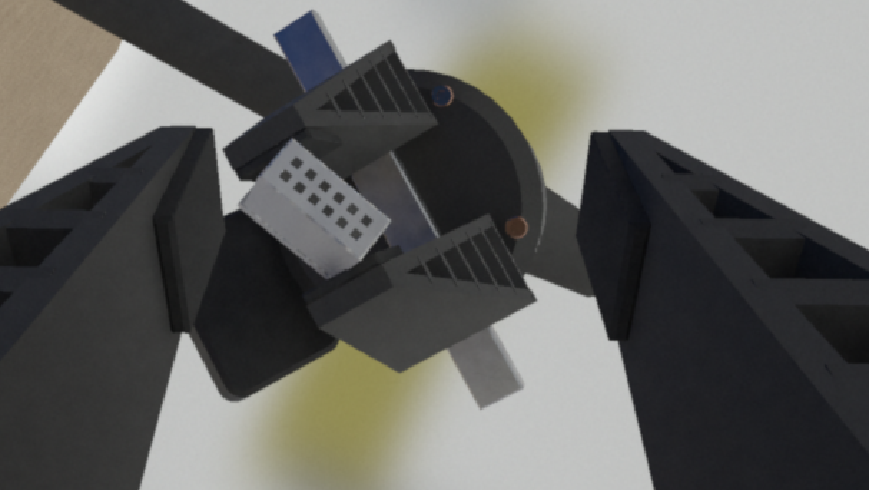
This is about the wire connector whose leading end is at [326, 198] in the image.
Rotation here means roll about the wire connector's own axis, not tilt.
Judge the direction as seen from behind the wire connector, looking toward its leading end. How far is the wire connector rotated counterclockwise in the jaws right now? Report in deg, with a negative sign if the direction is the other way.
-22.9
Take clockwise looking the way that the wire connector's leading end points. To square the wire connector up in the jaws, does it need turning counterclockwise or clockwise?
Counterclockwise
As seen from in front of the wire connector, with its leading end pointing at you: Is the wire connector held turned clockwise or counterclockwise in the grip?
Counterclockwise
